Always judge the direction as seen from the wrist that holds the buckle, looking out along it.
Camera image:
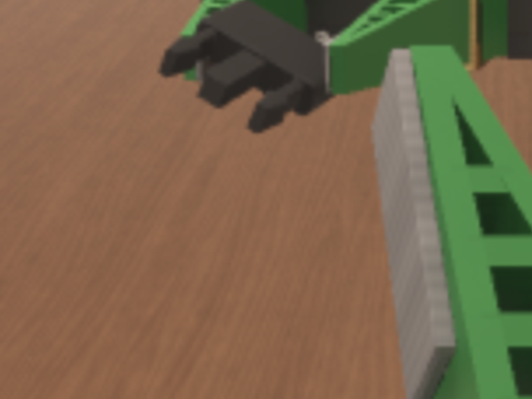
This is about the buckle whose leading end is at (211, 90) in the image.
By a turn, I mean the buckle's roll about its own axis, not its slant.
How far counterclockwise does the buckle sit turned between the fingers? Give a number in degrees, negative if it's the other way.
26.8

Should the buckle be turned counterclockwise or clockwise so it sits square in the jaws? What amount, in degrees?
clockwise, 26.8°
